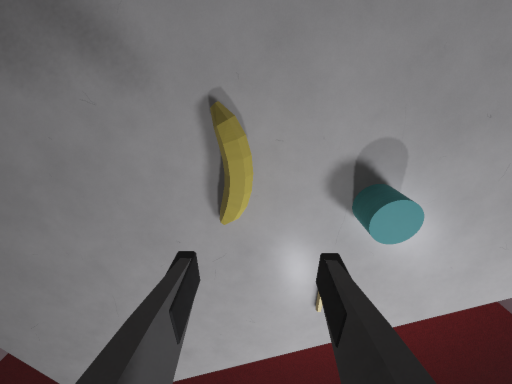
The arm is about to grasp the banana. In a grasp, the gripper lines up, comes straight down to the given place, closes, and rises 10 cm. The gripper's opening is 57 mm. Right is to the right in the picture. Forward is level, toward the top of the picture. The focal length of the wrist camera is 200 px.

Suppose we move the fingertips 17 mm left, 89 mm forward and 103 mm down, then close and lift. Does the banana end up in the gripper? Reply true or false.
false

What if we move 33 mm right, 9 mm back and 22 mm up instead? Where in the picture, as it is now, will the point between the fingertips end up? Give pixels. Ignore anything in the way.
[339, 327]

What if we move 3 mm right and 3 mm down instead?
[264, 263]

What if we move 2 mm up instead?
[257, 271]

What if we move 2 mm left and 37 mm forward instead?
[253, 198]

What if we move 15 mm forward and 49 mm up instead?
[256, 381]

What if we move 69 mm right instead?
[403, 269]

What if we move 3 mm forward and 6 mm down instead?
[258, 252]
